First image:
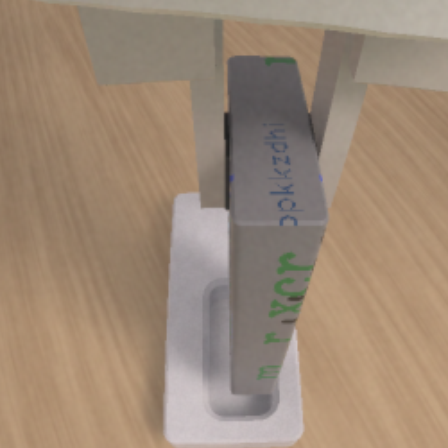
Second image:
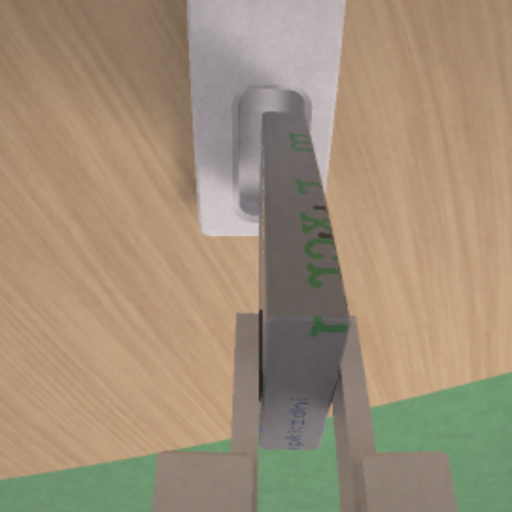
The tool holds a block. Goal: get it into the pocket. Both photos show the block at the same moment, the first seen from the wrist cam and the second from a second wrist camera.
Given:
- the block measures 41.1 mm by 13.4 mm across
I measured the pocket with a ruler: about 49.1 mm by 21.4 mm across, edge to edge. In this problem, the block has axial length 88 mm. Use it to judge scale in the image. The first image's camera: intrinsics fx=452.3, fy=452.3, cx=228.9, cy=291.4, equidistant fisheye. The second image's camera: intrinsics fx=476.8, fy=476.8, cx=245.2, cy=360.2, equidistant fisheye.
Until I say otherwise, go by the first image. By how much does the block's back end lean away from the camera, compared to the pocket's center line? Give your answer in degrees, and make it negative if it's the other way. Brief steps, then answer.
If it were straight, the block would be seen about 22° from end-on
It's seen about 23° from end-on
Its back end leans 23 - 22 = 1° further from the camera, so its tip points nearer to the camera
=> +1

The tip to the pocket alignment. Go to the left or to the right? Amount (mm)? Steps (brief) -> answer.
Tip at [249, 333], pocket at [239, 344]
Gap along the axis ≈ 9.1 mm
Pushed straight in, it lands at [248, 343]
Its miss has a component of 9.3 px to the right
Scale that way ≈ 2.91 px/mm
Offset = 9.3 / 2.91 = 3.2 mm
=> 3.2 mm left

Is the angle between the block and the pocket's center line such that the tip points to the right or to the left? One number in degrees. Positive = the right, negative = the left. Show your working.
Tip at [249, 333]
50 mm back along its center line: [258, 249]
If it were straight, that would be at [258, 249]
The difference has a component of 0.0 px to the left
At about 4.39 px/mm, that's 0.0 / 4.39 = 0.0 mm
Its back end leans asin(0.0 / 50) = 0° that way
=> 0

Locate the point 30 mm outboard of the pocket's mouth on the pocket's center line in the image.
[241, 307]

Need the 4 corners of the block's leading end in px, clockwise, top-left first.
[229, 280], [265, 279], [272, 392], [232, 394]

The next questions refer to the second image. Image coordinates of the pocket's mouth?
[270, 158]

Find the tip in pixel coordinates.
[280, 170]

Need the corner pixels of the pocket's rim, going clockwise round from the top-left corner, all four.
[238, 90], [307, 92], [296, 219], [238, 217]

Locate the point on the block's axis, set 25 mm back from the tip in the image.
[284, 211]

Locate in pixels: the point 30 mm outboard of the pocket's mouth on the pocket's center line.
[272, 204]

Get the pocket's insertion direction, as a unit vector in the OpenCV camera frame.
[0.02, -0.77, 0.64]

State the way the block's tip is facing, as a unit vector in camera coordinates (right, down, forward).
[0.02, -0.77, 0.64]

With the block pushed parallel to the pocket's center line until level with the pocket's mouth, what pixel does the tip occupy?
[279, 158]
